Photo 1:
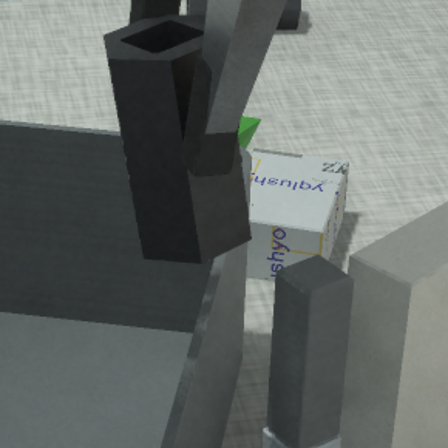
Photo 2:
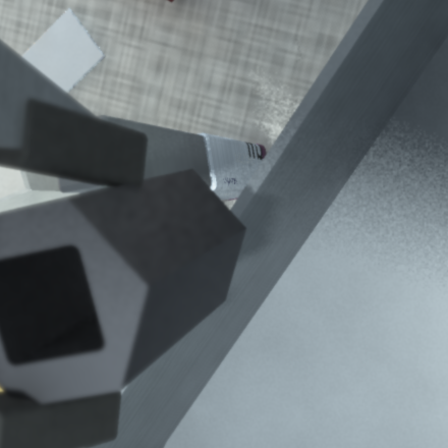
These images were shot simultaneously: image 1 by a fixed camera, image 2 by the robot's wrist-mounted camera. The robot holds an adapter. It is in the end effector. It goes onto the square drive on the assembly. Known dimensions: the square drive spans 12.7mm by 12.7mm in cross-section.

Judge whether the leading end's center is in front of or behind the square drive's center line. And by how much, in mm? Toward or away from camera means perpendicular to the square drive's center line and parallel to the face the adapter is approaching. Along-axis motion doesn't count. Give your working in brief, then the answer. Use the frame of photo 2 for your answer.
Photo 2: leading end at (173, 242), square drive at (79, 153)
Photo 1: leading end at (194, 235), square drive at (315, 272)
Let g be the gap along the axis, d the offset away from photo 2's camera, and s the offset downward in photo 2
s ≈ 15.5 mm
In photo 2 it looks -16.4 mm out along the axis: 0.54 g + 0.84 d - 0.08 s = -16.4
In photo 1 it looks 5.9 mm out along the axis: 0.84 g + 0.28 d + 0.46 s = 5.9
Solving: g = 5.8 mm, d = -21.8 mm
=> in front, 21.8 mm
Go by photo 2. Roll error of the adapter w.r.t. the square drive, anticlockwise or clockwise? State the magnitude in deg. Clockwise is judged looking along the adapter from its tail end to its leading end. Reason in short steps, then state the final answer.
Across its leading end, its midline runs from (156, 176) to (189, 307)
Matched to the square drive, that would run from (158, 175) to (188, 307)
So it's rolled about 2° anticlockwise
=> anticlockwise, 2°
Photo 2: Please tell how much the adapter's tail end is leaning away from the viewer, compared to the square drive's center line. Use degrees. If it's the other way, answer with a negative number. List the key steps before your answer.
Leading end at (173, 242)
30 mm back along its center line: (99, 279)
If it were straight, that would be at (74, 252)
The difference has a component of 22.8 px toward the viewer
At about 6.45 px/mm, that's 22.8 / 6.45 = 3.5 mm
Its tail end leans asin(3.5 / 30) = 7° that way, so its leading end points away from the viewer
=> -7
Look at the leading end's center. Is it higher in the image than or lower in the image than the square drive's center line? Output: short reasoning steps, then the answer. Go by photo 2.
Leading end at (173, 242), square drive at (79, 153)
Gap along the axis ≈ 5.8 mm
Pushed straight on, it lands at (187, 241)
Its miss has a component of 84.9 px toward the bottom of the picture
Scale that way ≈ 5.48 px/mm
Offset = 84.9 / 5.48 = 15.5 mm
=> lower
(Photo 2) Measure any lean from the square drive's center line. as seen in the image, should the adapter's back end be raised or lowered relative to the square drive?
it should be raised.
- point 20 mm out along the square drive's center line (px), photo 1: (321, 191)
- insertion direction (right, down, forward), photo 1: [-0.02, 0.80, 0.59]
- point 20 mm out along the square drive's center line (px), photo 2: (9, 145)
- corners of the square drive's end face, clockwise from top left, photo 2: (50, 130), (100, 119), (110, 177), (60, 187)
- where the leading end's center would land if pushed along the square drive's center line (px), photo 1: (193, 258)
